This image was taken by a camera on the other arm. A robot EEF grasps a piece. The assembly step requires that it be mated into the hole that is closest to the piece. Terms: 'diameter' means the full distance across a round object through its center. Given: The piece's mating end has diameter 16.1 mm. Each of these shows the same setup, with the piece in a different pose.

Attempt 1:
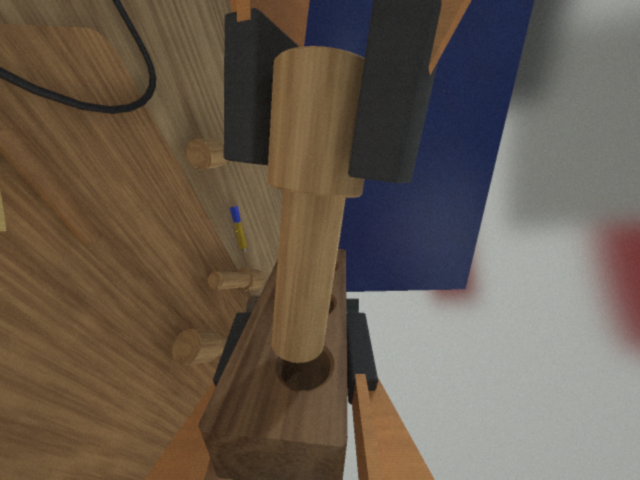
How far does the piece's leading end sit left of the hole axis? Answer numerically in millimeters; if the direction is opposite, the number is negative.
2.3

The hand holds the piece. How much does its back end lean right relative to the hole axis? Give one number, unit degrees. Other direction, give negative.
7

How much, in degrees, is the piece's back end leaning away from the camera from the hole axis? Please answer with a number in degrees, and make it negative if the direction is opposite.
9

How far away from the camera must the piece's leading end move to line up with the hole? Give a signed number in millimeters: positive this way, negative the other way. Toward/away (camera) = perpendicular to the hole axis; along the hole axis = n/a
-1.5
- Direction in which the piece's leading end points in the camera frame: [-0.12, 0.95, 0.28]

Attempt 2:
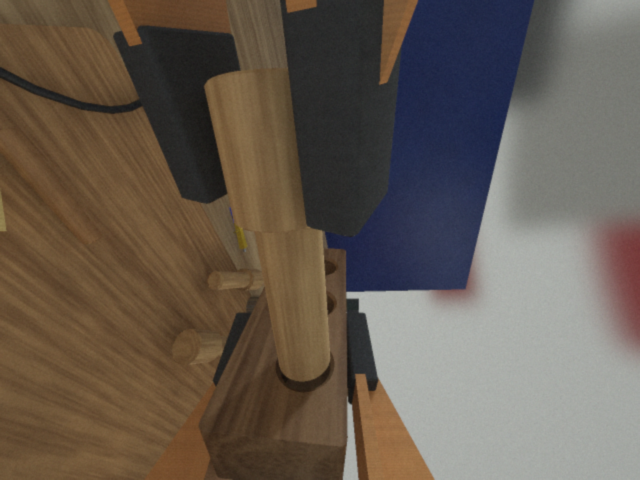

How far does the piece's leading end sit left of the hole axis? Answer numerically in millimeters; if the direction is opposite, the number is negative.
0.0

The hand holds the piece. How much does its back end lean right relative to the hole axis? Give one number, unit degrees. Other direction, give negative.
-4

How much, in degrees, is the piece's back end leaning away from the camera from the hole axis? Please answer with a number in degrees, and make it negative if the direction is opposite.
3

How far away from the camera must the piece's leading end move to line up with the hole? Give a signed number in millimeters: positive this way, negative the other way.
0.0
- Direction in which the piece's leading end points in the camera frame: [0.06, 0.91, 0.40]

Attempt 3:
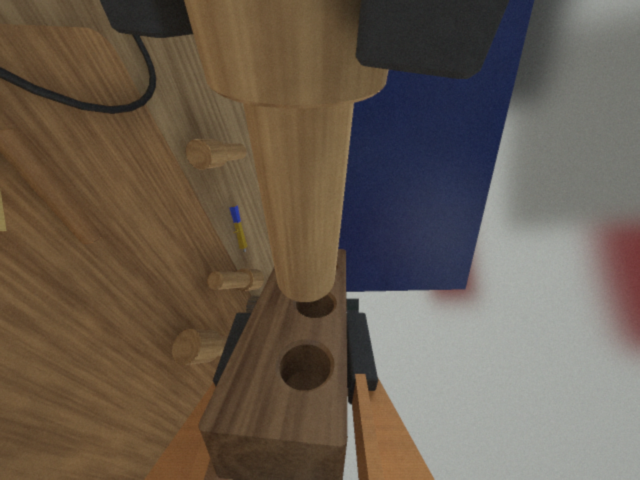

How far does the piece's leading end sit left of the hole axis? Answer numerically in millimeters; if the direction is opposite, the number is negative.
-0.8

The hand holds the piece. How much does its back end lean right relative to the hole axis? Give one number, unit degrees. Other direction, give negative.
-1

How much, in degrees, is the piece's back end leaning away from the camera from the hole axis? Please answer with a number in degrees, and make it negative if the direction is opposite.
-20

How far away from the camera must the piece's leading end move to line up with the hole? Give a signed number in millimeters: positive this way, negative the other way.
-5.0
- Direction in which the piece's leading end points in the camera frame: [-0.02, 0.69, 0.72]
